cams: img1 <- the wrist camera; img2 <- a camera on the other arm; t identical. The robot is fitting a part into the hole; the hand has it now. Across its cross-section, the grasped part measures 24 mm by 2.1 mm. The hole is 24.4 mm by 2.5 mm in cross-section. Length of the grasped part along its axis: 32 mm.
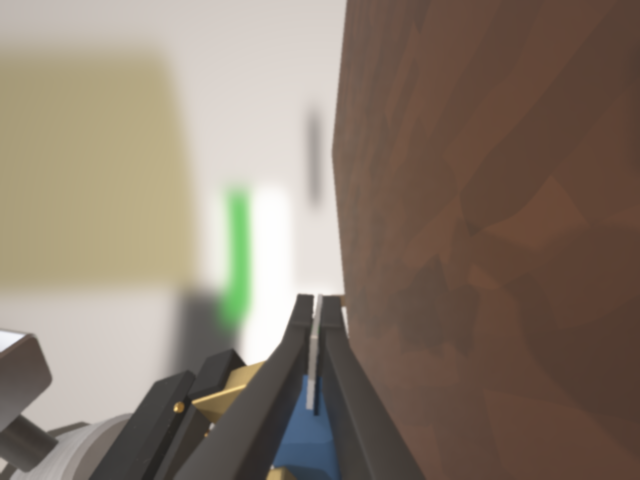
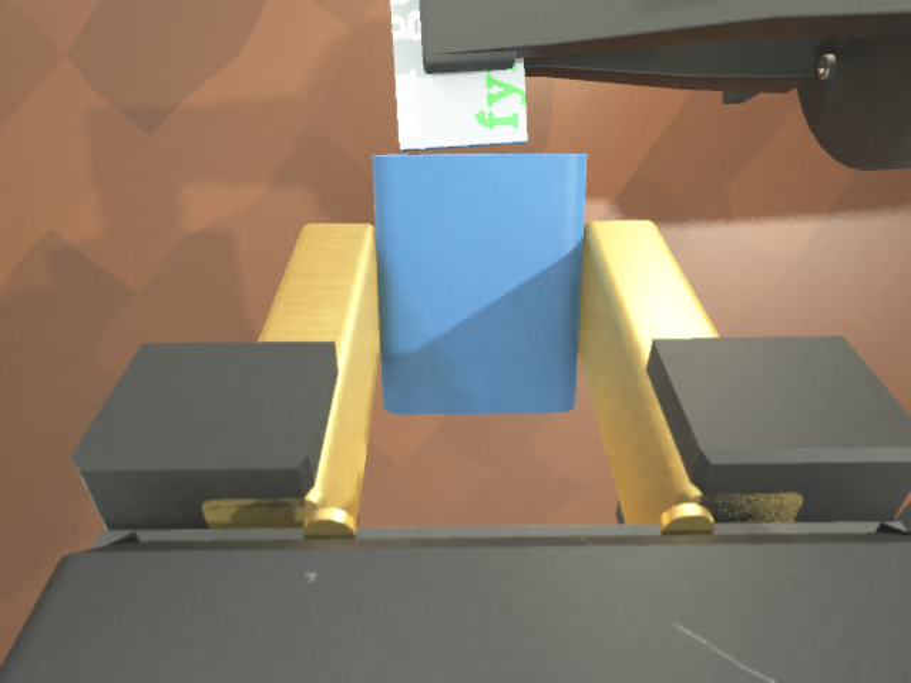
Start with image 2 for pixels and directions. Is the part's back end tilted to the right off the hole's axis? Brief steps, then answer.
Leading end at (463, 146)
10 mm back along its center line: (460, 92)
If it were straight, that would be at (463, 90)
The difference has a component of 2.8 px to the left
At about 5.35 px/mm, that's 2.8 / 5.35 = 0.5 mm
Its back end leans asin(0.5 / 10) = 3° that way, so its leading end points to the right
Answer: No
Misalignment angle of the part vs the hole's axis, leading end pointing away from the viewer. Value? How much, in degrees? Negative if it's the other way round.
-10
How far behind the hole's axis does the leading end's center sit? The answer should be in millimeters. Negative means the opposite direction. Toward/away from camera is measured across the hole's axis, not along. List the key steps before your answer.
Image 2: leading end at (463, 146), hole at (467, 154)
Image 1: leading end at (312, 379), hole at (318, 383)
Let g be the gap along the axis, d the offset away from image 2's camera, and s the offset to the right in image 2
s ≈ -0.7 mm
In image 2 it looks 1.4 mm out along the axis: 1.0 g + 0.01 d = 1.4
In image 1 it looks -1.8 mm across the axis (right is positive): 0.98 d - 0.21 s = -1.8
Solving: g = 1.4 mm, d = -2.0 mm
Answer: -2.0
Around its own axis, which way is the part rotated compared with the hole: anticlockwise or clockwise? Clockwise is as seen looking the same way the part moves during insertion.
Clockwise
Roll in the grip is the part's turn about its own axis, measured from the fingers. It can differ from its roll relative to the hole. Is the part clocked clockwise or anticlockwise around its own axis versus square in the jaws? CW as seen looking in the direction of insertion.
Clockwise
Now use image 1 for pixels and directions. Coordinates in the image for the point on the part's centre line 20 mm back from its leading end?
(315, 339)
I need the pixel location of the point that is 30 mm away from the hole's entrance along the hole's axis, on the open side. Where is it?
(308, 324)
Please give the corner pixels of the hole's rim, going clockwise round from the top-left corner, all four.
(316, 357), (322, 357), (320, 415), (313, 416)
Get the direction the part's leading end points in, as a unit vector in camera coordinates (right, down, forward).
[-0.06, 0.93, 0.37]
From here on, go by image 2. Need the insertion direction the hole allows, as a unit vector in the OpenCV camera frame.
[0.01, 0.96, 0.28]
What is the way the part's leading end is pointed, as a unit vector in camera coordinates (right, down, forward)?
[0.06, 0.99, 0.11]
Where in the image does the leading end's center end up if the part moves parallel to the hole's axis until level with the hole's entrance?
(463, 154)
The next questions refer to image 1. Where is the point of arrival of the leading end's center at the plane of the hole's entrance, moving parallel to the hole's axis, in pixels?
(313, 382)
